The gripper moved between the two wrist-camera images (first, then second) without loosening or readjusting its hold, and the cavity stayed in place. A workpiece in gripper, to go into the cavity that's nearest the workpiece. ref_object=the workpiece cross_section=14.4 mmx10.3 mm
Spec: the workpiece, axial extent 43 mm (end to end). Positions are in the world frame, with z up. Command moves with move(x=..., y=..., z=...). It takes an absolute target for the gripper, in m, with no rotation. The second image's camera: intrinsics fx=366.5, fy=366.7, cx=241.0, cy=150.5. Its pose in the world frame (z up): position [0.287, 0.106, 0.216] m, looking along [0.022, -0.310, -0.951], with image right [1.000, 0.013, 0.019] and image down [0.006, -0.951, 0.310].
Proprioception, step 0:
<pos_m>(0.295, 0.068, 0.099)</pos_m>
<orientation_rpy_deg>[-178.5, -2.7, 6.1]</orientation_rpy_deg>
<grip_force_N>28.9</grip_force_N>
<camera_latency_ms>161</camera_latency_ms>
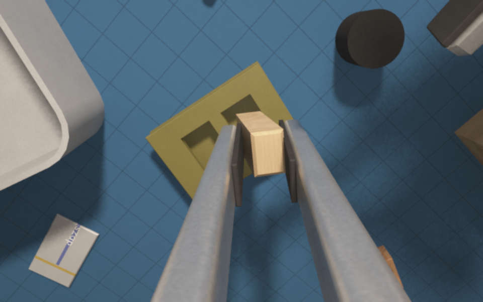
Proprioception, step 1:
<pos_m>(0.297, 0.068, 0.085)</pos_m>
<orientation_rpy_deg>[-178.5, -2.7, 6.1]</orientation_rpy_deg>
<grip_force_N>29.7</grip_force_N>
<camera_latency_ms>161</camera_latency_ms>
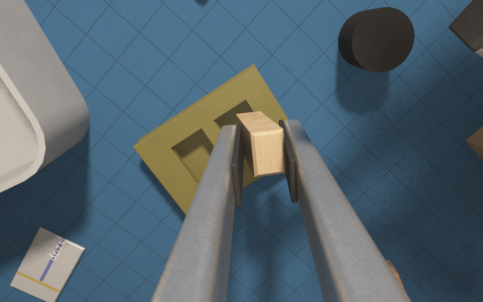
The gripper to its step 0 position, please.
move(x=0.295, y=0.068, z=0.099)
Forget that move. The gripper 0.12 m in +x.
move(x=0.417, y=0.068, z=0.085)
